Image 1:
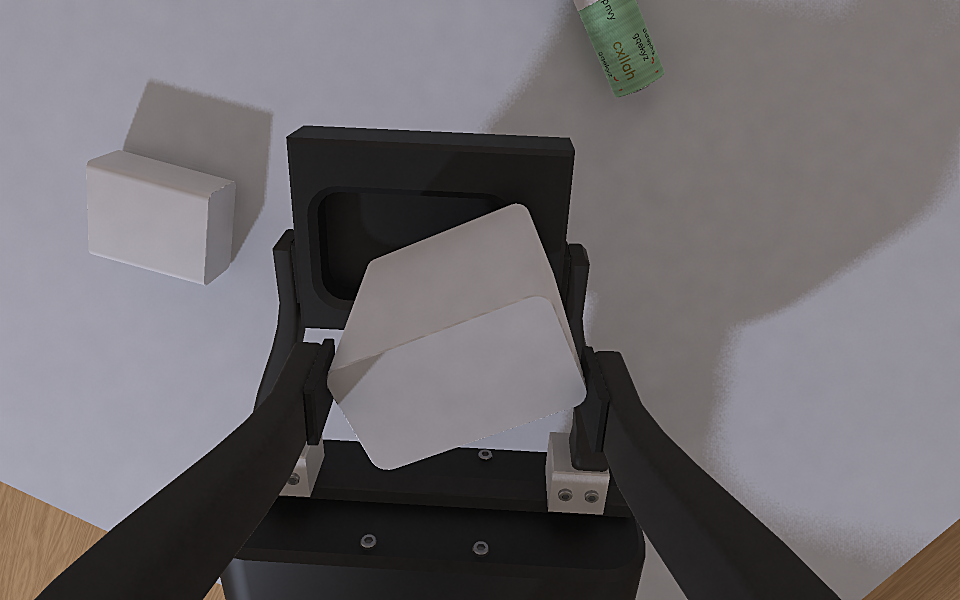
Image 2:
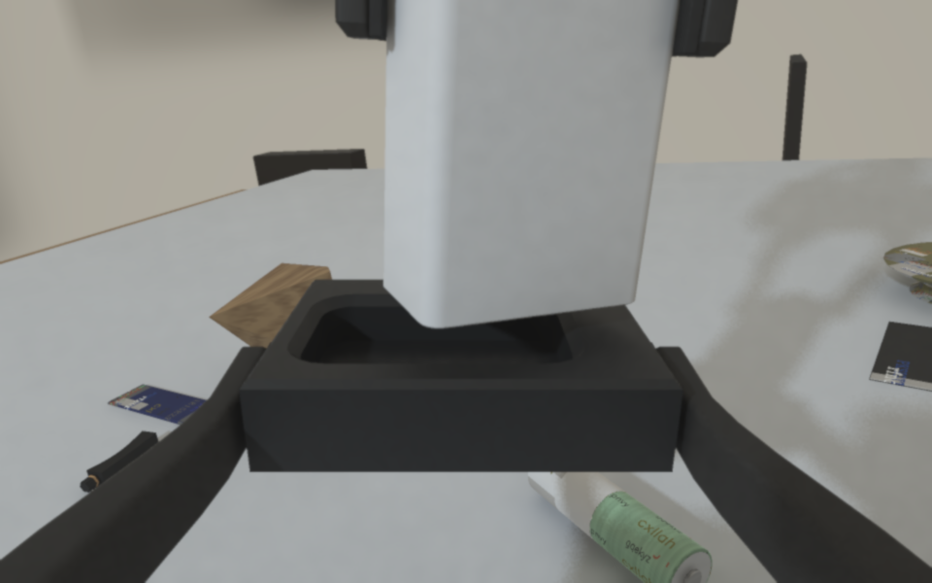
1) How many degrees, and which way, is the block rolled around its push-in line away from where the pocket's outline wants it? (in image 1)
25° counterclockwise.

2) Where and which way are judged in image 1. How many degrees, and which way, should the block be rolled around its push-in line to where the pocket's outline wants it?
25° clockwise.

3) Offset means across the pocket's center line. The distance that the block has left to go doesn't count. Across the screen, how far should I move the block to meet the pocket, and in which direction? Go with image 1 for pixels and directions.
13 mm to the left

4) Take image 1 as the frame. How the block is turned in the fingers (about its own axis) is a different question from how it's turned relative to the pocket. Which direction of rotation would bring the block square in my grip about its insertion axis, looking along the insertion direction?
Clockwise

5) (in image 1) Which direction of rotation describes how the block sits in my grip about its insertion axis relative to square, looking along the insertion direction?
Counterclockwise

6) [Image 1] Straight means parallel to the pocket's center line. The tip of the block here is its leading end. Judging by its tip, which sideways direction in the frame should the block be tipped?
Right
